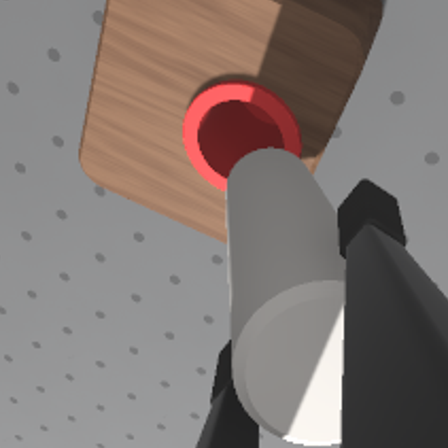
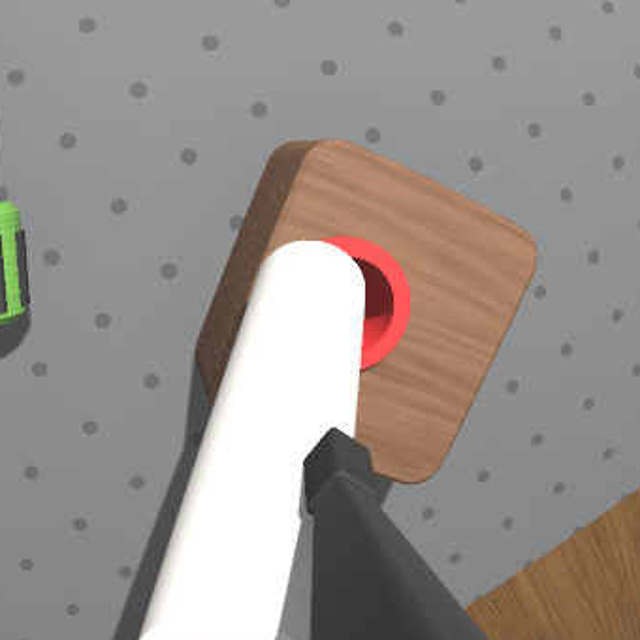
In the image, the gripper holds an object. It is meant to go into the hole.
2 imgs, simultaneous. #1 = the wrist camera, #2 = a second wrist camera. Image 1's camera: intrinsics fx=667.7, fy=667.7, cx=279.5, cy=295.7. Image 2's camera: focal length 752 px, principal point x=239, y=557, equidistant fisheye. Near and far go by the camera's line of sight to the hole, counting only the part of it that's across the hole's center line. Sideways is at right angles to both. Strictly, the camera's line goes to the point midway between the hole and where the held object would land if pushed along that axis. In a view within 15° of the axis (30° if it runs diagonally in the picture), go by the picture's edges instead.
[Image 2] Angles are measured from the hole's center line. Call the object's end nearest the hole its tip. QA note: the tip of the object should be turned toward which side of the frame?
Left
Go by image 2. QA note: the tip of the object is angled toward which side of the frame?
Right
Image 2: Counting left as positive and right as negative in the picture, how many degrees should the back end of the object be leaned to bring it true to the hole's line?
-18°
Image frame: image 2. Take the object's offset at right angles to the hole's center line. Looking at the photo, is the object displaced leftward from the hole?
Yes
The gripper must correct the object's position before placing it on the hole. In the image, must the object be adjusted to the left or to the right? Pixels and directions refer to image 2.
To the right
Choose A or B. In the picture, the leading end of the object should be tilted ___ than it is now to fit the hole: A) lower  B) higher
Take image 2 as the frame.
A
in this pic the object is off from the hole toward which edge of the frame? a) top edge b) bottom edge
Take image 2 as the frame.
a
